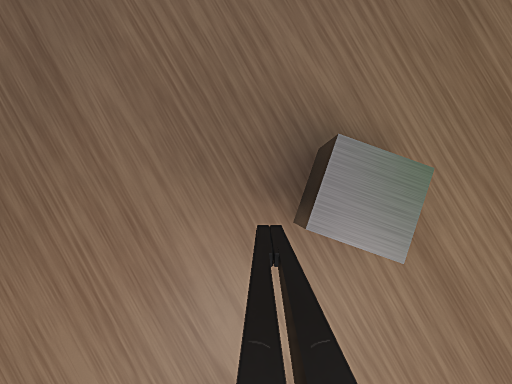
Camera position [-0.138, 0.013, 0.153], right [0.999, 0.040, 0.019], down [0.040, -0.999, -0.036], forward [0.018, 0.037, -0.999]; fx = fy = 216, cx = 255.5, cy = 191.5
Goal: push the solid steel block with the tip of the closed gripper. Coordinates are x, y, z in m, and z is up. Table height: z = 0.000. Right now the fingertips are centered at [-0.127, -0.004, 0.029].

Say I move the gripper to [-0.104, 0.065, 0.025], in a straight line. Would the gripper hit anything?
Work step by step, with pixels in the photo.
Path of the gripper's tip: [269, 230] to [310, 116]
Height above the table: 0.029 m to 0.025 m
Nothing is in the way.
Answer: No.
